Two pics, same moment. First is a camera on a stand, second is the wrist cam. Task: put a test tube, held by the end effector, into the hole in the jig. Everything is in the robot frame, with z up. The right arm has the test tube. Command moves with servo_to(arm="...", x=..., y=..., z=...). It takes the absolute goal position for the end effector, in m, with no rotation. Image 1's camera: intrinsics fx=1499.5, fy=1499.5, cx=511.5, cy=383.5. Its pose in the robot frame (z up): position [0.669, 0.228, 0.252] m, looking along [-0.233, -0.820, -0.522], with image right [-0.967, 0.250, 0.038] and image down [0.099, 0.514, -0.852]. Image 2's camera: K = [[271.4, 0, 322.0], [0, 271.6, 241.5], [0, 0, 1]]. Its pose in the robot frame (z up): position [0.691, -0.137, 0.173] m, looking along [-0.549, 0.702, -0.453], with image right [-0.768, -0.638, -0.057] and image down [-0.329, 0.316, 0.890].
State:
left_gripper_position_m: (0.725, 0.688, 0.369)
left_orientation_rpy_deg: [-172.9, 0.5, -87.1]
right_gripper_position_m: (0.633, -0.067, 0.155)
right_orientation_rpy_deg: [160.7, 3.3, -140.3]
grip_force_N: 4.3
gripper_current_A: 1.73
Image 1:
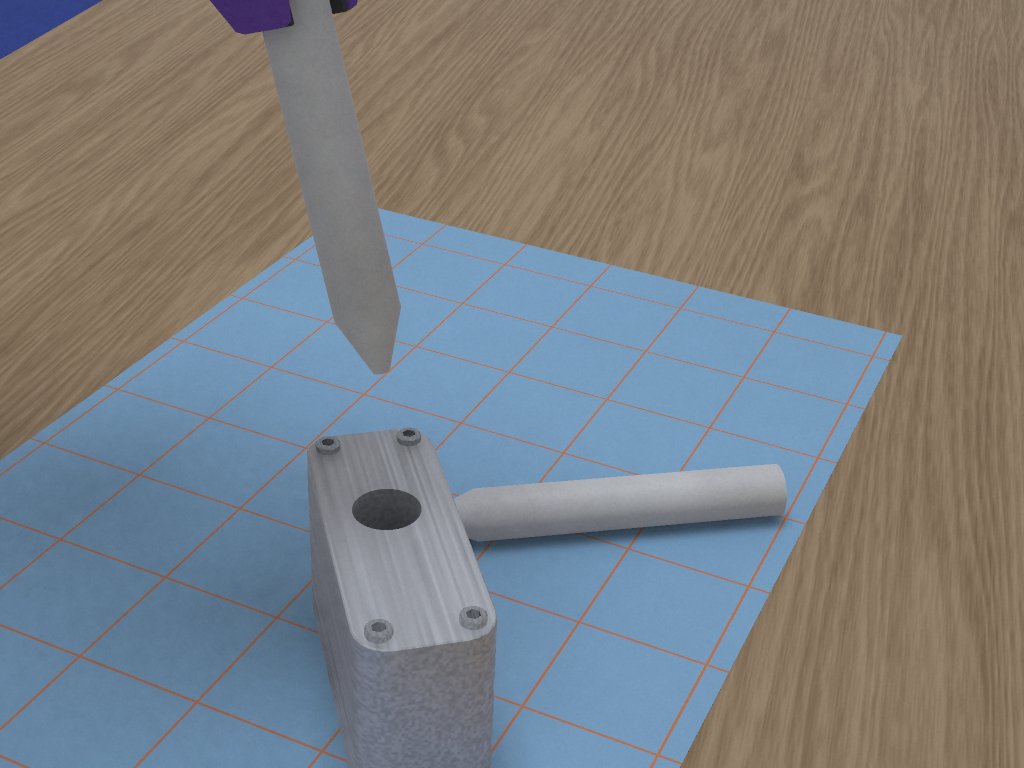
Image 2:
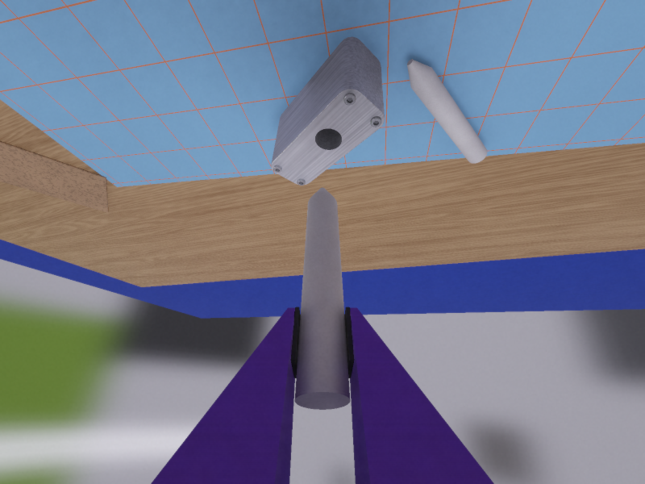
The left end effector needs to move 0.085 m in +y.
servo_to(arm="left", x=0.725, y=0.773, z=0.369)
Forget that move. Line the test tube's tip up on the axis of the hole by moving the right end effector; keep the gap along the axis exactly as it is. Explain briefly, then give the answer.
Now at (0.633, -0.067, 0.155)
Move by (-0.001, -0.001, 0.000)
x: 0.633 - 0.001 = 0.632
y: -0.067 - 0.001 = -0.068
z: 0.155 + 0.000 = 0.155
Answer: servo_to(arm="right", x=0.632, y=-0.068, z=0.155)
